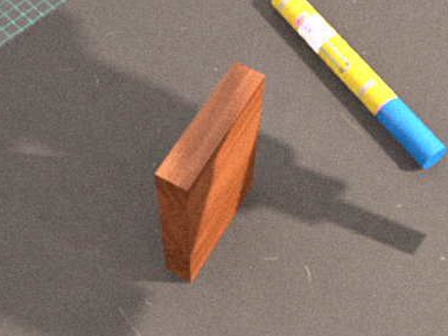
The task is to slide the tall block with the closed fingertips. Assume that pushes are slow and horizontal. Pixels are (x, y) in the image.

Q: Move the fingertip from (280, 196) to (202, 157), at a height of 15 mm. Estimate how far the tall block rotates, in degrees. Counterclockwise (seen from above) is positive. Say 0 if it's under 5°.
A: 42
